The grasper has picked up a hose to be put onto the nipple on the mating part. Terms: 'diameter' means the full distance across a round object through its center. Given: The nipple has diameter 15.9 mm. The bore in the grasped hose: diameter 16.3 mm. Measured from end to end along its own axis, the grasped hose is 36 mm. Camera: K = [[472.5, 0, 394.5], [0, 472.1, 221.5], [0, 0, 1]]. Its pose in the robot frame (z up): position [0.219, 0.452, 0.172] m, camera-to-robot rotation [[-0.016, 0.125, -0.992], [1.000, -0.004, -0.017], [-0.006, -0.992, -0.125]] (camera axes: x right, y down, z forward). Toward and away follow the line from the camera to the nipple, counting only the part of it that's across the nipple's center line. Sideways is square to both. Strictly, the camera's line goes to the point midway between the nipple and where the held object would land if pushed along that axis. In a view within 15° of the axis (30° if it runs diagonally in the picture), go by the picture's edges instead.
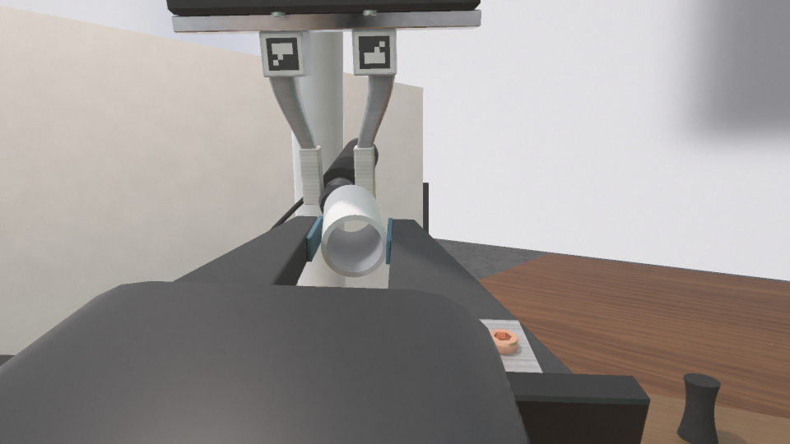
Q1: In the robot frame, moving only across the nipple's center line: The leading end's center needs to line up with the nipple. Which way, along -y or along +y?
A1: -y
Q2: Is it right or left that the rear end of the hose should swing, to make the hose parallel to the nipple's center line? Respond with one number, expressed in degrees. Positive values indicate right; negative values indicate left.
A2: -7
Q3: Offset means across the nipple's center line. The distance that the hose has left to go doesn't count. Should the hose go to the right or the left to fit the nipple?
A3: It should go to the left.
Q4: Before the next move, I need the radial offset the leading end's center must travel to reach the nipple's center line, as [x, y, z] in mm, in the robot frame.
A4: [-0.9, -9.3, -5.2]
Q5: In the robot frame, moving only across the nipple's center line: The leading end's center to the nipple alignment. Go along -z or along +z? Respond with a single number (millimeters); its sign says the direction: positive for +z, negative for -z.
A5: -5.2
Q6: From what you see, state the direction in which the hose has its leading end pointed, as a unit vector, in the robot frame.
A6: [-0.97, -0.13, 0.19]
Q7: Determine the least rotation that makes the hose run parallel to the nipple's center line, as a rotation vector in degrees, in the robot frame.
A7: [-1, -1, -8]
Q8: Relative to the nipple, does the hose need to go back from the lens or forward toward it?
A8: Back from the lens, 8.7 mm.
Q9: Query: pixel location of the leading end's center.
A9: [350, 210]
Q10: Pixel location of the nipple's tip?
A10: [335, 206]
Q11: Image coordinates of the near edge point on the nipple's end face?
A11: [340, 193]
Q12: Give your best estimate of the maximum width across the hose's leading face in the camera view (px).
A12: 54 px
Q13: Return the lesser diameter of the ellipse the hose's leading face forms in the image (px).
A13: 51 px
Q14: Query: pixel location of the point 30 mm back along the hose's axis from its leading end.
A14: [354, 239]
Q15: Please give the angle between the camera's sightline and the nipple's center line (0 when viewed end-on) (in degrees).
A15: 18°
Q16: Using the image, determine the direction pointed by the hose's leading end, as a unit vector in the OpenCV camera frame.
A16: [-0.12, -0.31, 0.94]
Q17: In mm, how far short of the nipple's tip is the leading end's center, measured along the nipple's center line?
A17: 24.3 mm
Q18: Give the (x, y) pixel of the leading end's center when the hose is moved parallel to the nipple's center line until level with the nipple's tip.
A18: [357, 194]
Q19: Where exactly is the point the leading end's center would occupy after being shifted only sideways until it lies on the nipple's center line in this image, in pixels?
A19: [326, 224]
